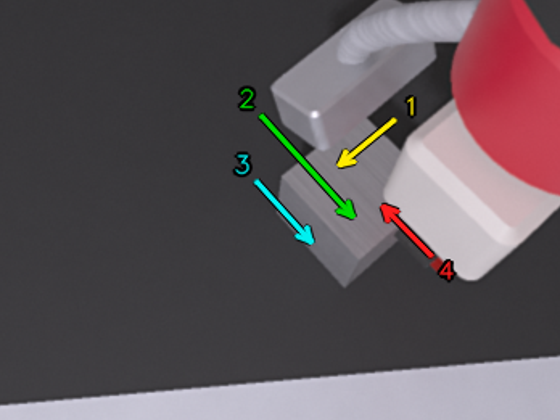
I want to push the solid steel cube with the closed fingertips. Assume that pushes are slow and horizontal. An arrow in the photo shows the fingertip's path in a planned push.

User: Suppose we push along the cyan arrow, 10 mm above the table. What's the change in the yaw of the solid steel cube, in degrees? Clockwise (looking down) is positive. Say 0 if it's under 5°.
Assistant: -41
